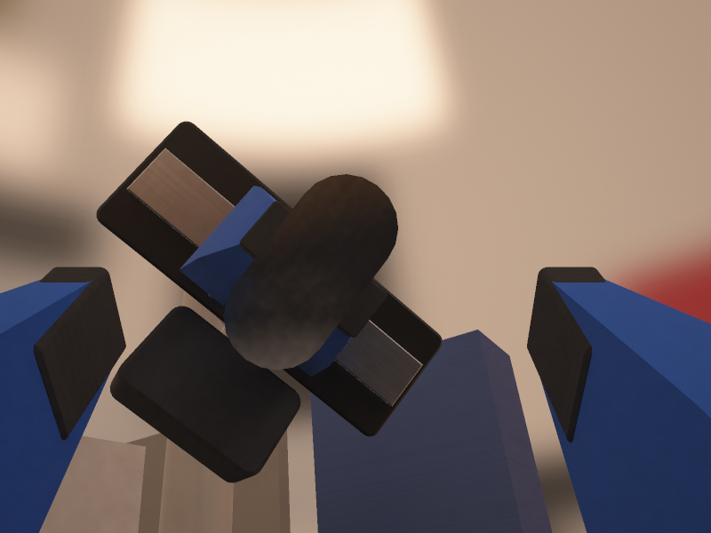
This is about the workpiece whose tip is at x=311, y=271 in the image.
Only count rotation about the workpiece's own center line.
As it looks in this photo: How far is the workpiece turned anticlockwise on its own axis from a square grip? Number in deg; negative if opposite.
3

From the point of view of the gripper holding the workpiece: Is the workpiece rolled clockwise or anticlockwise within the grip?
Clockwise
